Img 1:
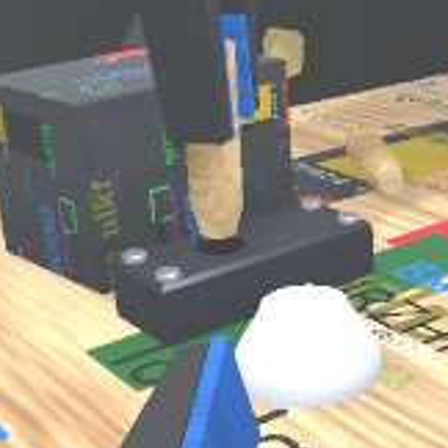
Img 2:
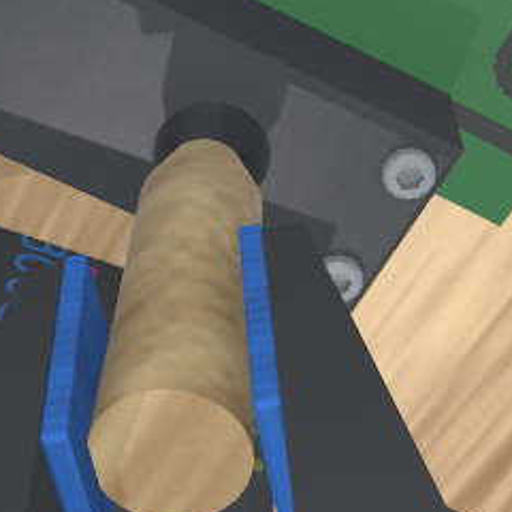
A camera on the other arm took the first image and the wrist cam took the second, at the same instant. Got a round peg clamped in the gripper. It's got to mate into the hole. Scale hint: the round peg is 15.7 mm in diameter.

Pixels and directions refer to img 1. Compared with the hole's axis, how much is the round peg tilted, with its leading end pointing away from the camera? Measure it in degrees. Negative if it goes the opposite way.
0
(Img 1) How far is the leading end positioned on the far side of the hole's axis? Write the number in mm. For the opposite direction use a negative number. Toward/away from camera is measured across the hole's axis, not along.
1.1
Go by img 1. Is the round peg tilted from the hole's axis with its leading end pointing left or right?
Left
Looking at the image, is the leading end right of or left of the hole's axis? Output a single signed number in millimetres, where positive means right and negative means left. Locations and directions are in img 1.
-0.3
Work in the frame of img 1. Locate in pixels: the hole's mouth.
(220, 245)
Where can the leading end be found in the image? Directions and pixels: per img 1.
(218, 232)
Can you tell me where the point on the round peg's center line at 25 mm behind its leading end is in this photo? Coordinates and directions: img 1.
(213, 154)
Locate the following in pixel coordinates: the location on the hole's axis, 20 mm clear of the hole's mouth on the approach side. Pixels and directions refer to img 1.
(214, 183)
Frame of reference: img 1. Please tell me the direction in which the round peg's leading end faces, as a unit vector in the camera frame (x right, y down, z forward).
[-0.01, 0.92, 0.40]
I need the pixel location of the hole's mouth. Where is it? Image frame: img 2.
(211, 155)
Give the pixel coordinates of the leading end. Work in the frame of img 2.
(204, 173)
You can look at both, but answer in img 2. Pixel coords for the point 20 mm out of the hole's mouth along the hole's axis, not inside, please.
(204, 232)
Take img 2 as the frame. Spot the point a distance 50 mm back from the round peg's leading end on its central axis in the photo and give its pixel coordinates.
(176, 406)
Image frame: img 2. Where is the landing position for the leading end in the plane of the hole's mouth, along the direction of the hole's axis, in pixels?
(206, 160)
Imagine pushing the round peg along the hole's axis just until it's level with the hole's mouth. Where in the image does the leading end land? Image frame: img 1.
(219, 244)
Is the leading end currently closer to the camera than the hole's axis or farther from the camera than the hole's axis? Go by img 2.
Farther
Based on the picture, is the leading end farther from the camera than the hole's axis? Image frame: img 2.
Yes
